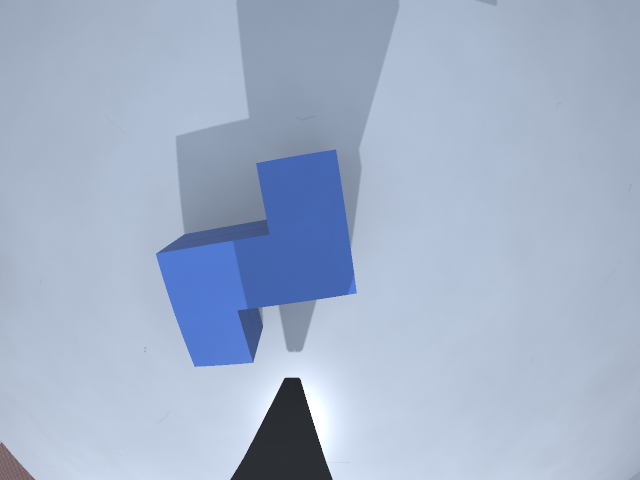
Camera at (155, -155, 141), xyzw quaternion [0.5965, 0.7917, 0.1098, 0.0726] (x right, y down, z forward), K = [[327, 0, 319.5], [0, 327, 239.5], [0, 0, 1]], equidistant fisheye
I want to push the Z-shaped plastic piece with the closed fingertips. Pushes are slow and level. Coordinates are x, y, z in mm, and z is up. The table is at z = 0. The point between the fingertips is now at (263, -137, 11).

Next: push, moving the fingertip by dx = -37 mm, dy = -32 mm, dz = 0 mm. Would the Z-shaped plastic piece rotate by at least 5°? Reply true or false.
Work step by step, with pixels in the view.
The push goes from (292, 380) to (243, 301).
In the view, it goes mostly up.
The center of mass is at (259, 260).
The push's line passes left of the center of mass.
Pushing up, left of the center of mass, turns it clockwise.
Answer: true

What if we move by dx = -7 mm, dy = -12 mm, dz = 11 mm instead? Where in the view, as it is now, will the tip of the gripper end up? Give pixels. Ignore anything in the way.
(268, 378)
